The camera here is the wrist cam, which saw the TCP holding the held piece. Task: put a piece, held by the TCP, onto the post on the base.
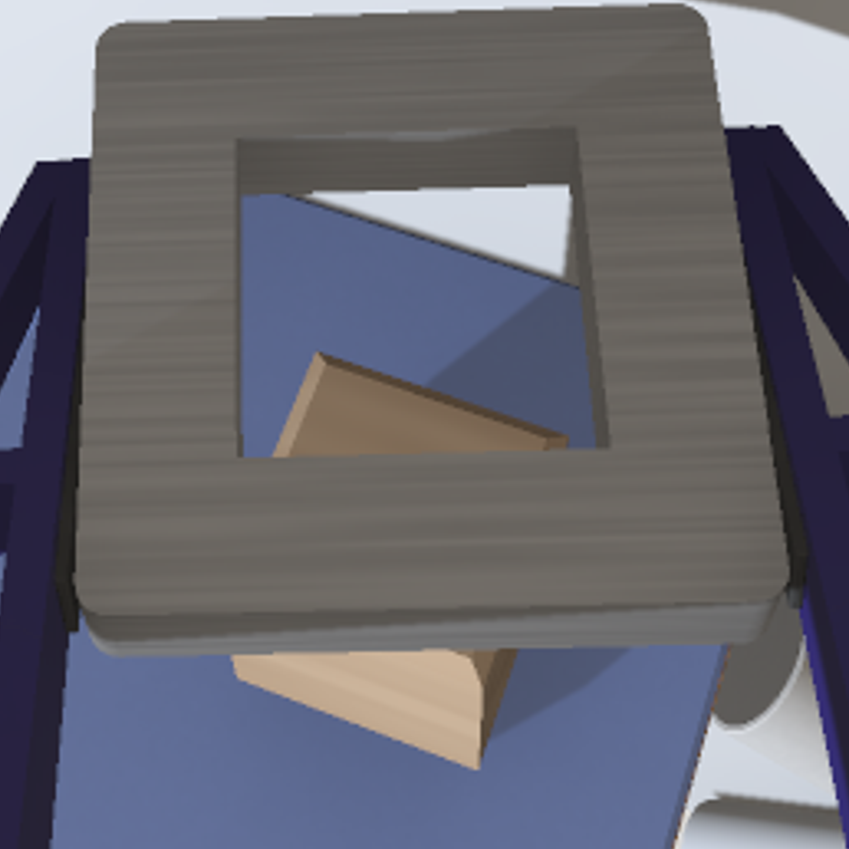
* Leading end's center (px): (412, 339)
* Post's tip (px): (395, 505)
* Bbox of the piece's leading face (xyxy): [87, 64, 775, 660]
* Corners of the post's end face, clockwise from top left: (325, 363), (547, 438), (471, 658), (239, 573)
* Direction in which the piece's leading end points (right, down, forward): [0.06, 0.57, 0.82]
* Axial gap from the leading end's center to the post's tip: 26.1 mm
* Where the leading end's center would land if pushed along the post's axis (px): (416, 518)
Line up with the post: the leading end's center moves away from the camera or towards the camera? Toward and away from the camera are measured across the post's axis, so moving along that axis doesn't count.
Away
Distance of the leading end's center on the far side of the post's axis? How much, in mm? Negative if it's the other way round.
-0.9
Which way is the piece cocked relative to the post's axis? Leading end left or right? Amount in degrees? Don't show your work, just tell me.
Left, 1°
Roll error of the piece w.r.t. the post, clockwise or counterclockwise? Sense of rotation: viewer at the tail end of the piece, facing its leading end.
Counterclockwise
